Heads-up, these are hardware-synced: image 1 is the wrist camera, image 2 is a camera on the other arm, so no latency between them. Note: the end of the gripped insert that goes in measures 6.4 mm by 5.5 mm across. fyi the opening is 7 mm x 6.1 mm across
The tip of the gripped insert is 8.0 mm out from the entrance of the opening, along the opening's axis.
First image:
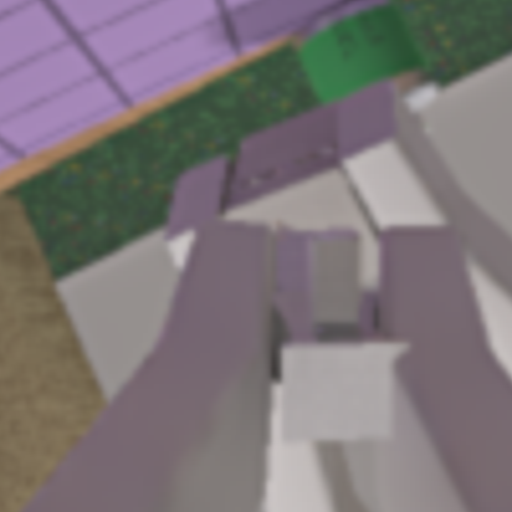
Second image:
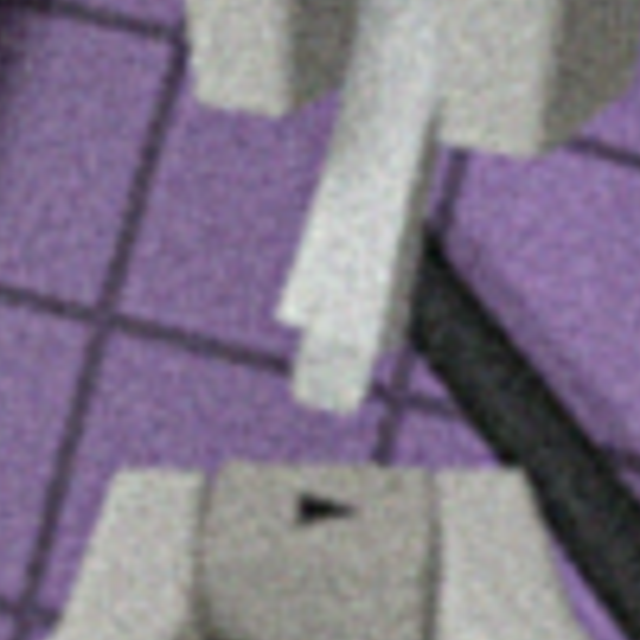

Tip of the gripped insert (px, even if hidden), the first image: (286, 237)
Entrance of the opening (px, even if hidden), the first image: (305, 243)
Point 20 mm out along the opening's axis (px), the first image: (298, 308)
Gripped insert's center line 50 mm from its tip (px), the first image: (334, 365)
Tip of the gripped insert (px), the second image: (322, 402)
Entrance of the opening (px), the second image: (320, 509)
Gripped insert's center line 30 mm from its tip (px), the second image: (403, 76)
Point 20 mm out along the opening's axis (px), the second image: (321, 296)
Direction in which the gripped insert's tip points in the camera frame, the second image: [-0.23, 0.89, 0.38]
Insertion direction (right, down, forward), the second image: [0.00, 0.89, 0.46]
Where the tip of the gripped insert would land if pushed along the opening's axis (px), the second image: (321, 482)
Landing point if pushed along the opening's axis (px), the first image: (289, 213)

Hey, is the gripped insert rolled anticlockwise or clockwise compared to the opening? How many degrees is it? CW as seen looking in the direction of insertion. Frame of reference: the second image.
Unclear from this view: somewhere between 34° clockwise and 3° clockwise. I'd look again from closer, or from another side.

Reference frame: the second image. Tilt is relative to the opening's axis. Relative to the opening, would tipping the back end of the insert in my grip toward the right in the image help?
No

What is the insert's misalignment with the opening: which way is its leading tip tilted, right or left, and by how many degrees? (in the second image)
Left, 13 degrees

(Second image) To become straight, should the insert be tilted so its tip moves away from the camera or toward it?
It should be tilted so its tip moves away from the camera.

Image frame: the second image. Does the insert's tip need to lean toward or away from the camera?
It needs to lean away from the camera.

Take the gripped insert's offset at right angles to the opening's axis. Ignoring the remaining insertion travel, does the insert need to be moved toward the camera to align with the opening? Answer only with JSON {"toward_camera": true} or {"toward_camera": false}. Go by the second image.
{"toward_camera": true}

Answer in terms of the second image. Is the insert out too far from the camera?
Yes
